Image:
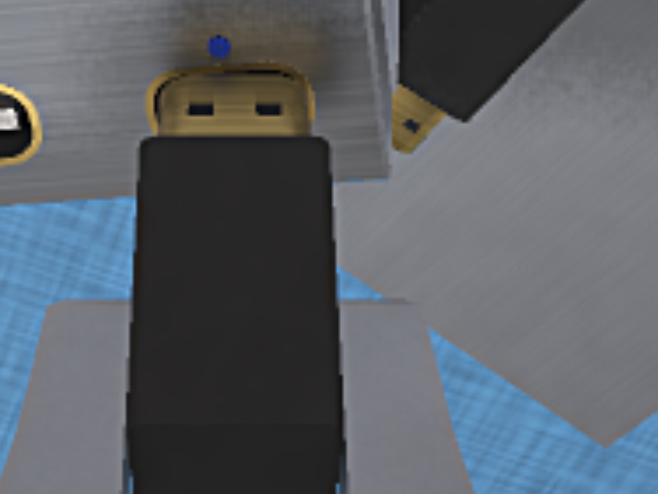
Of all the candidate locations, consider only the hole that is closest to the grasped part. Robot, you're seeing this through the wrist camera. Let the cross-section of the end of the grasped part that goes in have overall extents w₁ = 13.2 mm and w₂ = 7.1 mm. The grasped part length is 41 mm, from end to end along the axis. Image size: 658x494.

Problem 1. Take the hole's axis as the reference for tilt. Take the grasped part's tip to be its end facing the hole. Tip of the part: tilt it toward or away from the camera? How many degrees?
Away, 7°

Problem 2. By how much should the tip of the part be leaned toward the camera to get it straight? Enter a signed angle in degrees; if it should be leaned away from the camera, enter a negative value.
-7°

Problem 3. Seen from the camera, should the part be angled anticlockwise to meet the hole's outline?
Yes

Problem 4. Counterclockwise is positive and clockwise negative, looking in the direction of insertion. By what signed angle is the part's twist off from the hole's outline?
-8°

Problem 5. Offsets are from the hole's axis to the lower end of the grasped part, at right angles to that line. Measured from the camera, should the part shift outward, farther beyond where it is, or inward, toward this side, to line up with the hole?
Outward

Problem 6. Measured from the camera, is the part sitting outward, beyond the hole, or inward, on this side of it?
Inward

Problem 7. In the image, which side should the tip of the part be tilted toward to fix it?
Right

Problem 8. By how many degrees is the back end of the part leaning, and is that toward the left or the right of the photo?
5°, toward the right.
